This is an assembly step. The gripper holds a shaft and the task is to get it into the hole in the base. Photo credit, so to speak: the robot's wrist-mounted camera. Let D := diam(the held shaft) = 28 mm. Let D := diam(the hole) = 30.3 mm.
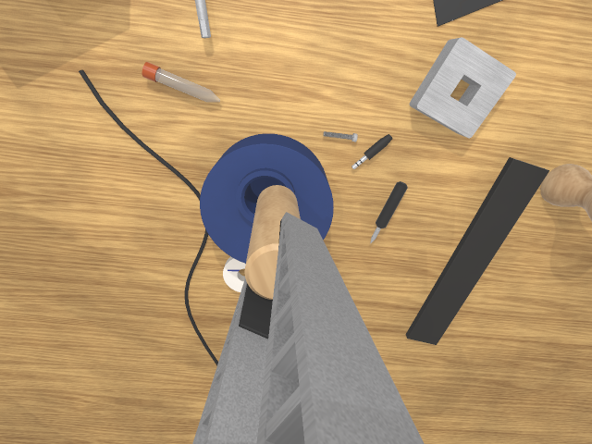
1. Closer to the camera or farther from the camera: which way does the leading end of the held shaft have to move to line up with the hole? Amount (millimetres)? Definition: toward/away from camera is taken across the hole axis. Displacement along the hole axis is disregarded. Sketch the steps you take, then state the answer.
Leading end at (277, 203), hole at (265, 199)
Gap along the axis ≈ 2.2 mm
Pushed straight in, it lands at (277, 202)
Its miss has a component of 1.6 px farther from the camera
Scale that way ≈ 1.33 px/mm
Offset = 1.6 / 1.33 = 1.2 mm
=> 1.2 mm closer

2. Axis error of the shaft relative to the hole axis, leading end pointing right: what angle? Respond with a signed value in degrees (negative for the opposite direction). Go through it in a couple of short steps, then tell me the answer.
Leading end at (277, 203)
50 mm back along its center line: (277, 232)
If it were straight, that would be at (273, 237)
The difference has a component of 2.6 px right
At about 1.8 px/mm, that's 2.6 / 1.8 = 1.4 mm
Its back end leans asin(1.4 / 50) = 2° that way, so its leading end points left
=> -2

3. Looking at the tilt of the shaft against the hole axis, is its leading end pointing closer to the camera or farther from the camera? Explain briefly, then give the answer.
If it were straight, the shaft would be seen about 22° from end-on
It's seen about 19° from end-on
Its back end leans 22 - 19 = 3° closer to the camera, so its leading end points farther from the camera
=> farther

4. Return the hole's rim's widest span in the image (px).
43

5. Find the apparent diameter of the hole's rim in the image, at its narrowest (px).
40

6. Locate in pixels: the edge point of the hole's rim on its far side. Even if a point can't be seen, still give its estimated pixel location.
(263, 218)

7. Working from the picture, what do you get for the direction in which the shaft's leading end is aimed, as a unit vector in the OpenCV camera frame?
[-0.05, -0.37, 0.93]
